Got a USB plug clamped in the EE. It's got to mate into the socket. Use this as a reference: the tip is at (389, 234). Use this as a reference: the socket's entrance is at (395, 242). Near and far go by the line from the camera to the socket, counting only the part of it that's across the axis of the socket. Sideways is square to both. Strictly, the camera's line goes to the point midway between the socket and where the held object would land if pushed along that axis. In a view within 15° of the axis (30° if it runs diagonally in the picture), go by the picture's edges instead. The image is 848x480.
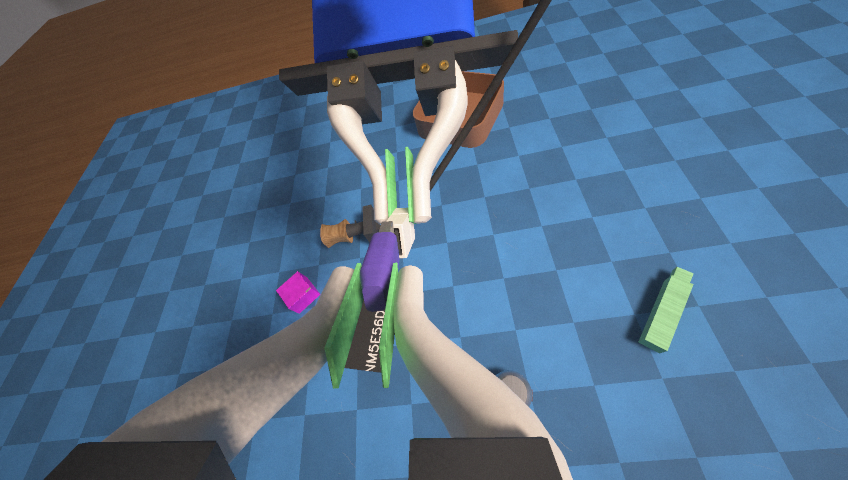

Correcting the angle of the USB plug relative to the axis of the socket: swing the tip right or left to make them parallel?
Right
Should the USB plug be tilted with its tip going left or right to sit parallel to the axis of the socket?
Right
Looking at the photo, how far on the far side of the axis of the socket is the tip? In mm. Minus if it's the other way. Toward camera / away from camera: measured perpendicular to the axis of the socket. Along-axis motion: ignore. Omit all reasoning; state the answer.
-2.0
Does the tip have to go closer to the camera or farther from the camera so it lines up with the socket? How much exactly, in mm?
Farther, 2.0 mm
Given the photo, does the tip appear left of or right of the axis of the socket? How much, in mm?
Left, 3.6 mm
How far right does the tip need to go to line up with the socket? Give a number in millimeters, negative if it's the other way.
3.6
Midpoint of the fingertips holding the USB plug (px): (378, 279)
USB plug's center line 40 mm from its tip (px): (375, 295)
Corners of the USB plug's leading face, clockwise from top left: (381, 221), (392, 220), (396, 247), (385, 248)
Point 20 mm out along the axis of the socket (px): (382, 265)
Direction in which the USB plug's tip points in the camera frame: [-0.01, -0.44, 0.90]
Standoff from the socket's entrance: 1.1 mm
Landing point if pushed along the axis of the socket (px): (389, 233)
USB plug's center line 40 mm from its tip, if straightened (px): (354, 289)
